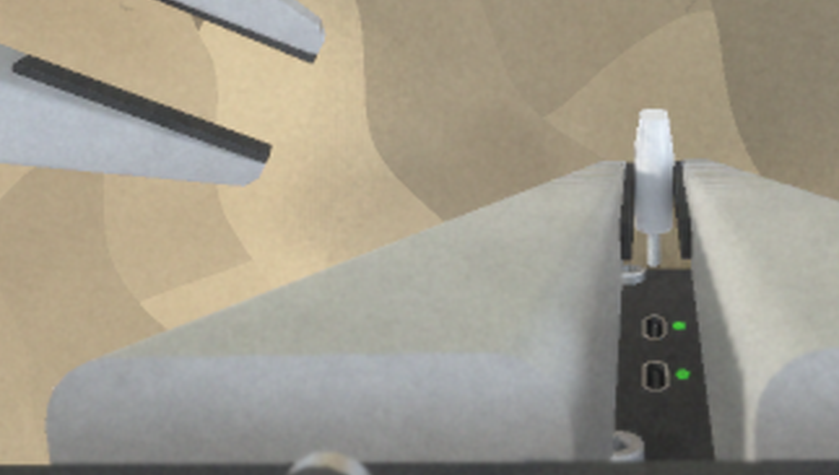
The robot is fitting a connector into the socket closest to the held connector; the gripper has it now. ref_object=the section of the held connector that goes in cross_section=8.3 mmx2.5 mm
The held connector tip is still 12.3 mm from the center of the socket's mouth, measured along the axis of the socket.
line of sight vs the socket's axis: 66°
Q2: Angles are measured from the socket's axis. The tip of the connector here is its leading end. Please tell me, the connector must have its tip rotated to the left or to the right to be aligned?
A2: To the right.
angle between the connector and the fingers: 88°
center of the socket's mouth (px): [654, 327]
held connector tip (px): [653, 258]
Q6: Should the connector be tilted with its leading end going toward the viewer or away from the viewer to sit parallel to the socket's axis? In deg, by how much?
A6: 2° toward
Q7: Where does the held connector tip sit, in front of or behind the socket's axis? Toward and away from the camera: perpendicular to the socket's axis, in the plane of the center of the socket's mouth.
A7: behind
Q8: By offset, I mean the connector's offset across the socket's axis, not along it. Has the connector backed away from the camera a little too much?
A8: Yes
